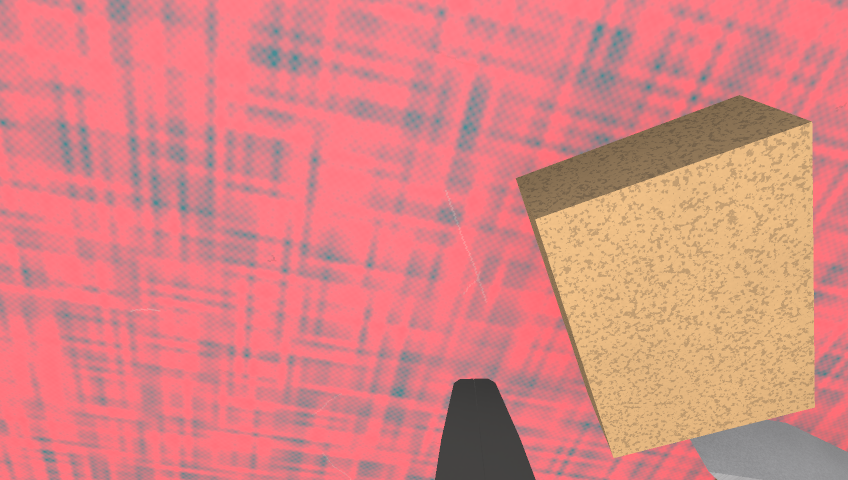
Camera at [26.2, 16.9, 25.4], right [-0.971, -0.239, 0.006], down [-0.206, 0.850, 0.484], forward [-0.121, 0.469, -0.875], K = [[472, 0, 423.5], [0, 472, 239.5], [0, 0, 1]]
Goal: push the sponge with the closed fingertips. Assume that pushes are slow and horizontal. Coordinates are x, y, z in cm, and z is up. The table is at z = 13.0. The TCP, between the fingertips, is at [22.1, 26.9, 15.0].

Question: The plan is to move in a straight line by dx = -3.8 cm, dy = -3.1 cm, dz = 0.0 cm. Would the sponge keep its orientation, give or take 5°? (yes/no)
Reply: yes

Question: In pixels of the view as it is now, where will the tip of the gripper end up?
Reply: [636, 326]

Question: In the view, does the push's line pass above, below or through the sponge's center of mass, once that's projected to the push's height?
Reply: Through it
